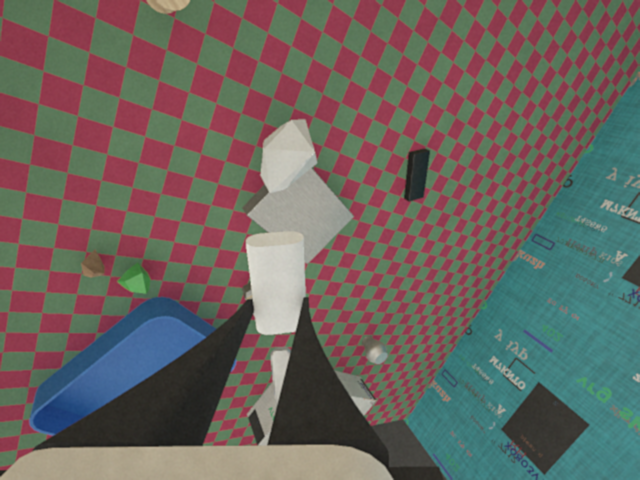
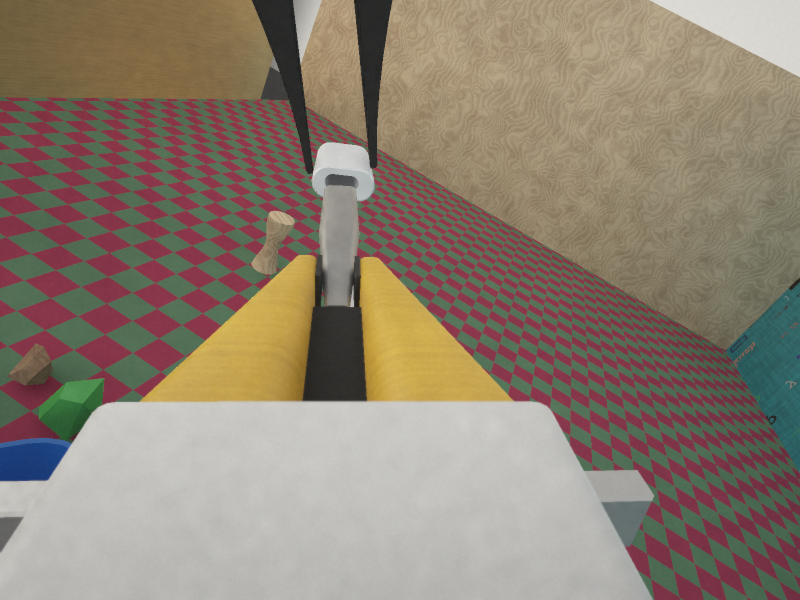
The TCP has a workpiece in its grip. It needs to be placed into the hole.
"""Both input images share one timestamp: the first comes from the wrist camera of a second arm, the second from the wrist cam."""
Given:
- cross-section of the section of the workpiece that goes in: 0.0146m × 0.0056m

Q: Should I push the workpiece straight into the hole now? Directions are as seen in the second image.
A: Not yet. Roll the workpiece 4° clockwise, as seen from its tail end. Move the workpiece 1.7 mm toward the bottom of the picture. Then slide it straight in.
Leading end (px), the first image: x=281, y=348
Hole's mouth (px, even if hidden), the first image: x=280, y=325
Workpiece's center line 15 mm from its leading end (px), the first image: x=282, y=365
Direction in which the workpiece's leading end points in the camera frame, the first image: [-0.01, -0.89, -0.46]
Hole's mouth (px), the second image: x=341, y=182
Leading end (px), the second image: x=340, y=189
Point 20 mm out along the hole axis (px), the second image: x=341, y=194
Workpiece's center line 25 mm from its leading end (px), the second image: x=339, y=206
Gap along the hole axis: 17.4 mm
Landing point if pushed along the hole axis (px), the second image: x=340, y=179
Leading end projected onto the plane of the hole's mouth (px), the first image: x=279, y=327
